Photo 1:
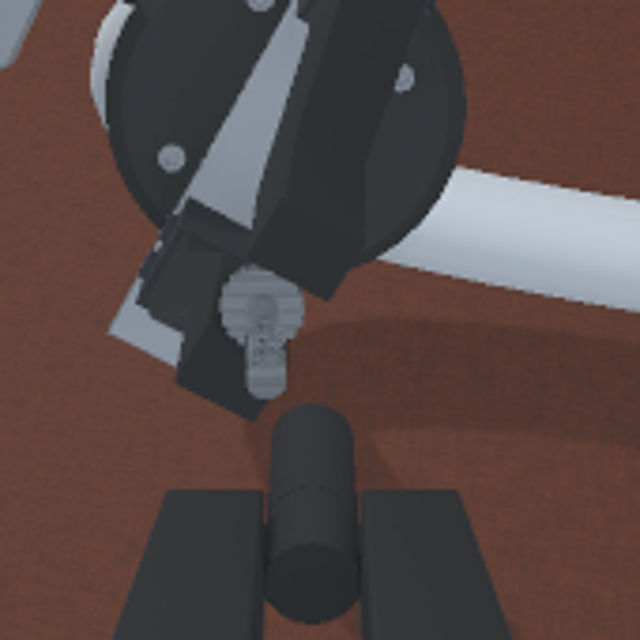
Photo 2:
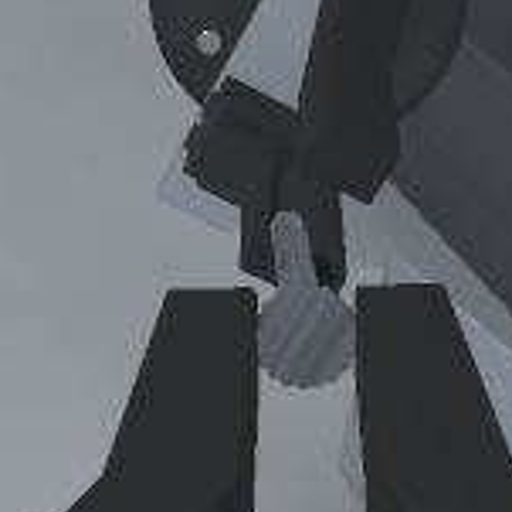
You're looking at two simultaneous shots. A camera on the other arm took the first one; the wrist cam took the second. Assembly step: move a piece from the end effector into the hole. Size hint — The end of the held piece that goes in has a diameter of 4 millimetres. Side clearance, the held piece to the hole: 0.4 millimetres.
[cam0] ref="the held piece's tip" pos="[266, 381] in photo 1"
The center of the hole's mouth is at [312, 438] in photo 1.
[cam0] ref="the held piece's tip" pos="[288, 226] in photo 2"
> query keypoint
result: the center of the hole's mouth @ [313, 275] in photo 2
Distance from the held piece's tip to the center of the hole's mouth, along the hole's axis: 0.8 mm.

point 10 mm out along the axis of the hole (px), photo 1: [312, 392]
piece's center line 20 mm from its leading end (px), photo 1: [262, 313]
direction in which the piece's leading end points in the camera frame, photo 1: [0.06, 0.29, -0.96]
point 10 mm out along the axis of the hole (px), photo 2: [314, 323]
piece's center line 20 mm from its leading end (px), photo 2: [303, 321]
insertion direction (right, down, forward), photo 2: [-0.02, -0.36, 0.93]
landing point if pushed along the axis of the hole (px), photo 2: [288, 223]
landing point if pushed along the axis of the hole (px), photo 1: [266, 385]

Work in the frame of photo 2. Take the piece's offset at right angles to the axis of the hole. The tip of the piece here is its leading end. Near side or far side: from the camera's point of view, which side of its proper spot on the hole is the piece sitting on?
Near side

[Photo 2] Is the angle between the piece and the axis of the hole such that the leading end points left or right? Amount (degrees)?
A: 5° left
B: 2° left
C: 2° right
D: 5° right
A

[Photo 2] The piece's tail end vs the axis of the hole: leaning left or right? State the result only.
right

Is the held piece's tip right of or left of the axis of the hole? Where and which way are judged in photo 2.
left

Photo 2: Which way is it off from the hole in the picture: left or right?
Left

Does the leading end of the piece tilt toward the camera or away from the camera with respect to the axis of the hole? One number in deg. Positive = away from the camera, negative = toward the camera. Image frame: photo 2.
+1
